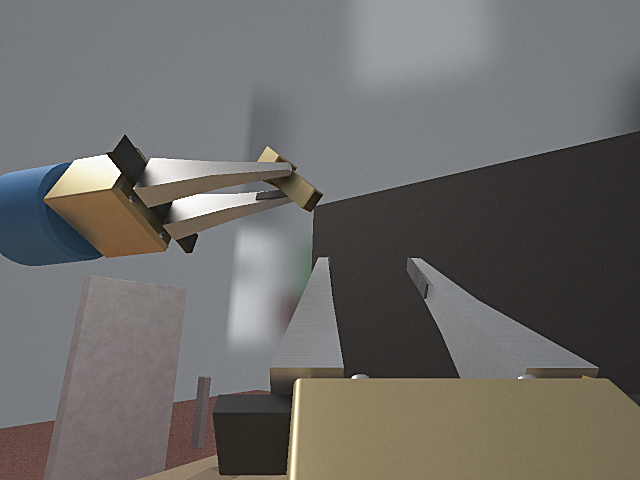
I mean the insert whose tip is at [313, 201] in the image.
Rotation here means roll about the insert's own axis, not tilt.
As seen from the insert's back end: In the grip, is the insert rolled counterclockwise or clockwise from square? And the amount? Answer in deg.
clockwise, 31°
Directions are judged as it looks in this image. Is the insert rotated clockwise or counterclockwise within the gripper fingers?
counterclockwise
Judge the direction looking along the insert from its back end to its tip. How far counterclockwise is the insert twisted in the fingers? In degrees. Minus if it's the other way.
-31
